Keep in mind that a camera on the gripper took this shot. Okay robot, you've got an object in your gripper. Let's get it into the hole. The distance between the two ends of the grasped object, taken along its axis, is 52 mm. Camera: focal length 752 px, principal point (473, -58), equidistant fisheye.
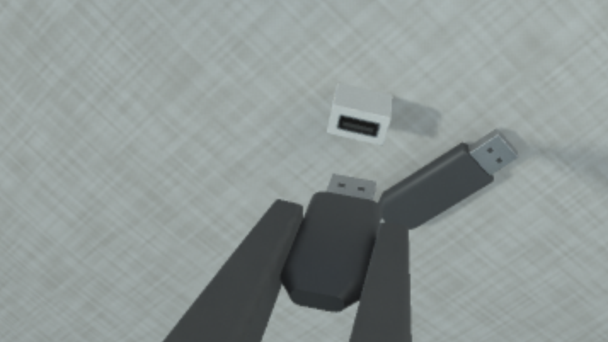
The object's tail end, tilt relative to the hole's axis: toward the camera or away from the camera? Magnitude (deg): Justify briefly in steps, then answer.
Tip at (353, 184)
50 mm back along its center line: (319, 294)
If it were straight, that would be at (338, 317)
The difference has a component of 18.6 px toward the camera
At about 3.14 px/mm, that's 18.6 / 3.14 = 5.9 mm
Its tail end leans asin(5.9 / 50) = 7° that way, so its tip points away from the camera
So: toward, 7°
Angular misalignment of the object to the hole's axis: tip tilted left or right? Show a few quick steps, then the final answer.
Tip at (353, 184)
50 mm back along its center line: (319, 294)
If it were straight, that would be at (338, 317)
The difference has a component of 21.3 px left
At about 4.72 px/mm, that's 21.3 / 4.72 = 4.5 mm
Its tail end leans asin(4.5 / 50) = 5° that way, so its tip points right
So: right
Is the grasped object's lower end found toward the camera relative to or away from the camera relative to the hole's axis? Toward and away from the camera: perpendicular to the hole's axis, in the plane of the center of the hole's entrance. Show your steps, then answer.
Tip at (353, 184), hole at (358, 126)
Gap along the axis ≈ 34.3 mm
Pushed straight in, it lands at (362, 118)
Its miss has a component of 7.9 px toward the camera
Scale that way ≈ 2.72 px/mm
Offset = 7.9 / 2.72 = 2.9 mm
So: toward
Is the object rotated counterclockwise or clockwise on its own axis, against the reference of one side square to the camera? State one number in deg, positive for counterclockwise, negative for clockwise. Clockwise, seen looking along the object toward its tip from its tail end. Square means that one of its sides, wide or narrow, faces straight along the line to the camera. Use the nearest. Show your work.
Across its tip, its midline runs from (331, 180) to (375, 188)
Square to the camera, that would run from (332, 177) to (375, 190)
So it's rolled about 9° counterclockwise
So: 9
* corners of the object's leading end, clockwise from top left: (332, 172), (376, 181), (374, 195), (331, 187)
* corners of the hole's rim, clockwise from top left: (340, 114), (379, 124), (376, 136), (337, 128)
